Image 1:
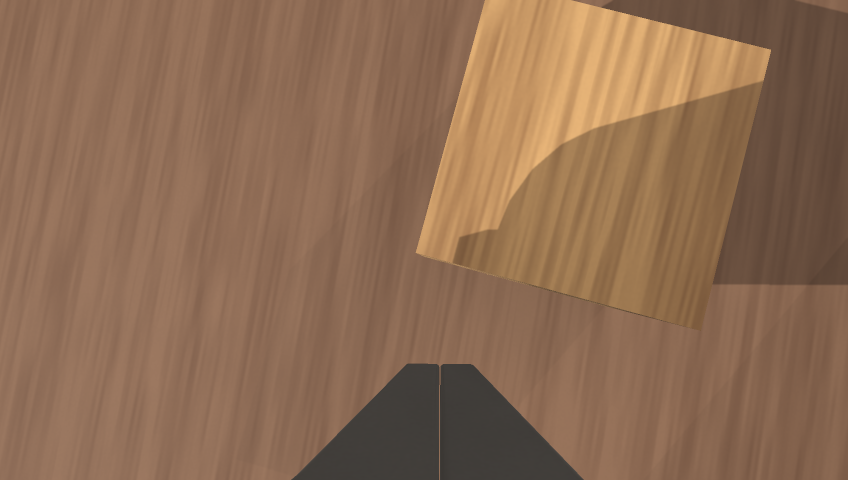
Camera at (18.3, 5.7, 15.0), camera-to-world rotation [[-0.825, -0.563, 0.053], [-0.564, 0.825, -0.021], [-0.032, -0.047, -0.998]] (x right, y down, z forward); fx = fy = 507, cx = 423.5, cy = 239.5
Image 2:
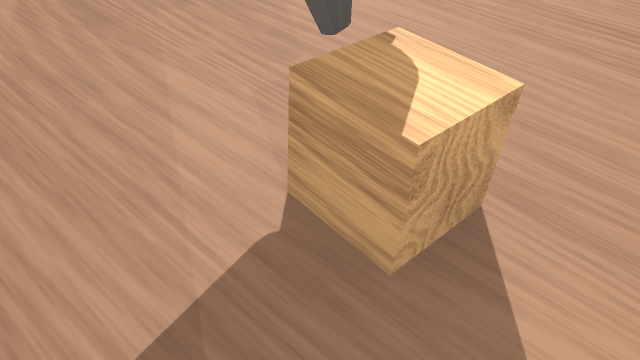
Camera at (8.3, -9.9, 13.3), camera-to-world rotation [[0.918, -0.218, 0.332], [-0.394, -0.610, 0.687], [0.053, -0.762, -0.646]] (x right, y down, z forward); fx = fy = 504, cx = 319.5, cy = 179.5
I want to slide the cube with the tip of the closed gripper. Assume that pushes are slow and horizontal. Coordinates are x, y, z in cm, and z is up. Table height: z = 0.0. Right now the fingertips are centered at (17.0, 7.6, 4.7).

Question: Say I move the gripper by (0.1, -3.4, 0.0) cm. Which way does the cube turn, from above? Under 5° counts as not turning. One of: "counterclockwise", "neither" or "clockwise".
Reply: neither
